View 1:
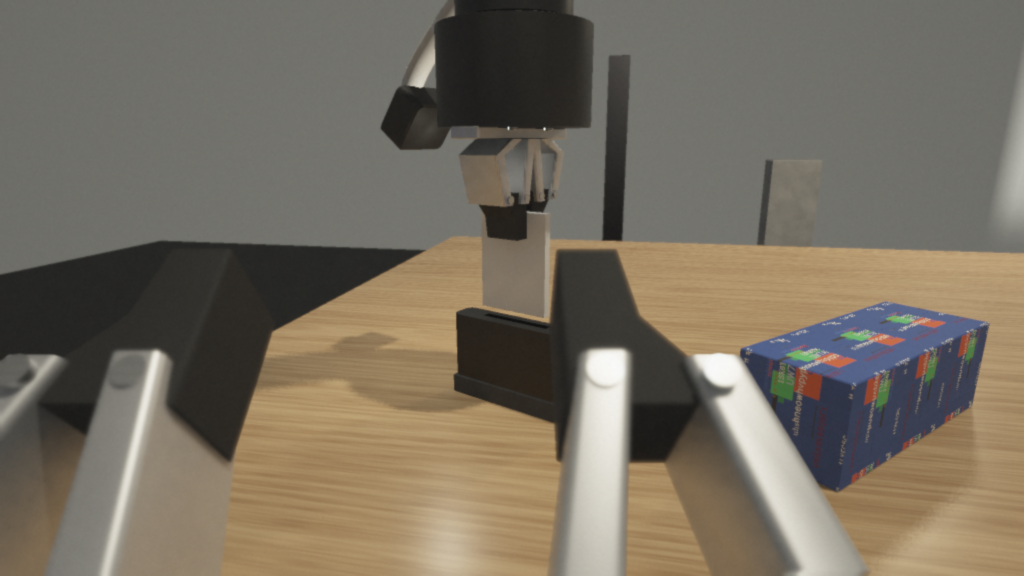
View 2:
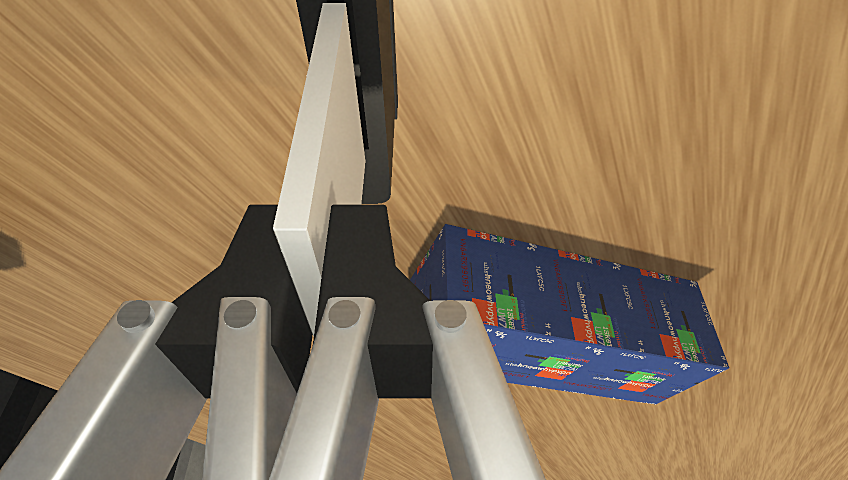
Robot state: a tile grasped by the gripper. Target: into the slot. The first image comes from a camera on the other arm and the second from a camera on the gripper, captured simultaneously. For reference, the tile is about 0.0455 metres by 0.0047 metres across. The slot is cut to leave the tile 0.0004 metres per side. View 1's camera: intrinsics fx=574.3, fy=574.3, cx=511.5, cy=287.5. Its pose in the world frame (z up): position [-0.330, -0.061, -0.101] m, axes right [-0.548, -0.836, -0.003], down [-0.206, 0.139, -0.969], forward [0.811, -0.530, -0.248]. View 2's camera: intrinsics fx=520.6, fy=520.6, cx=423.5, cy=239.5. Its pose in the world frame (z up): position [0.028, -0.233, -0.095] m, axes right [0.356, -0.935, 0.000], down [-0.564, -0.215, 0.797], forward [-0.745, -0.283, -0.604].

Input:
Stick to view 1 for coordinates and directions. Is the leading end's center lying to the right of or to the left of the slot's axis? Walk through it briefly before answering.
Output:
Leading end at (514, 310), slot at (516, 320)
Gap along the axis ≈ 6.2 mm
Pushed straight in, it lands at (514, 320)
Its miss has a component of 1.5 px to the left
Scale that way ≈ 1.66 px/mm
Offset = 1.5 / 1.66 = 0.9 mm
Answer: Left
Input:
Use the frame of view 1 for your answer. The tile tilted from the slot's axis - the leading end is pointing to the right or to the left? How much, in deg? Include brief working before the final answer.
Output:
Leading end at (514, 310)
30 mm back along its center line: (514, 261)
If it were straight, that would be at (514, 261)
The difference has a component of 0.2 px to the right
At about 1.7 px/mm, that's 0.2 / 1.7 = 0.1 mm
Its tail end leans asin(0.1 / 30) = 0° that way
Answer: 0°
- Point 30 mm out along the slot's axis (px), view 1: (515, 272)
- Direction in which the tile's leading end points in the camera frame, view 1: [0.00, 0.97, 0.25]
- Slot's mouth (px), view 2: (350, 81)
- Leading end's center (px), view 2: (347, 92)
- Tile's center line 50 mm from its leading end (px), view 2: (323, 263)
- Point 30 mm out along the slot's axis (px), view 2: (338, 165)
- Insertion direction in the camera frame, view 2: [0.00, -0.80, 0.60]
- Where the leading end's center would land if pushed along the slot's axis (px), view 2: (349, 77)
